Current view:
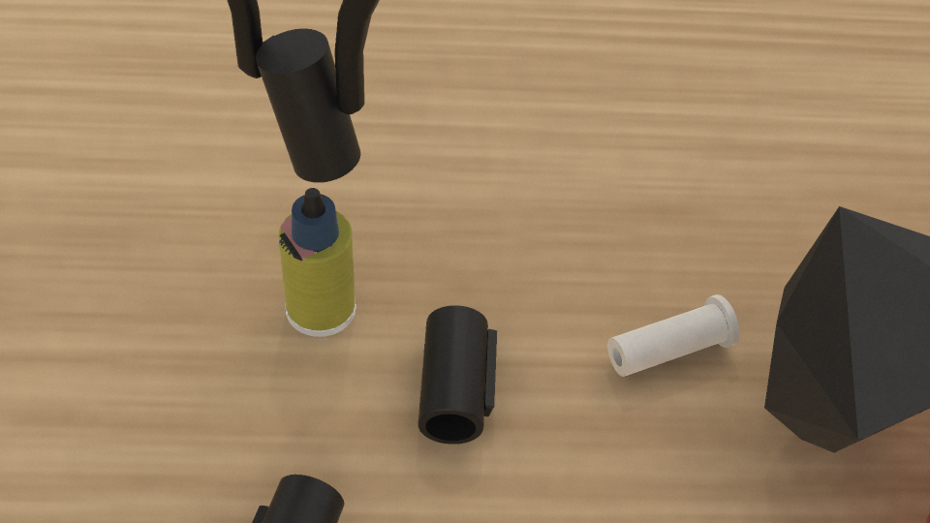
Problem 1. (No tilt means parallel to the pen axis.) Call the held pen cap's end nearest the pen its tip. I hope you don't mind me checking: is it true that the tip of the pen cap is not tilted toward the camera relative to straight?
No

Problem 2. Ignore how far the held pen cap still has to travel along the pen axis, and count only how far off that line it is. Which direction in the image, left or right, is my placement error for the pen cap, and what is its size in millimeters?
Right, 4.2 mm

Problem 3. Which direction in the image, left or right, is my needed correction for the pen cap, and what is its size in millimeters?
Left, 4.2 mm

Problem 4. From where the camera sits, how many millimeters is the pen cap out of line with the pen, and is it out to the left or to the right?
4.2 mm, to the right

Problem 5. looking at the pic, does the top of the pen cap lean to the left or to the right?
left

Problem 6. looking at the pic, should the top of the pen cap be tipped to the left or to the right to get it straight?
right
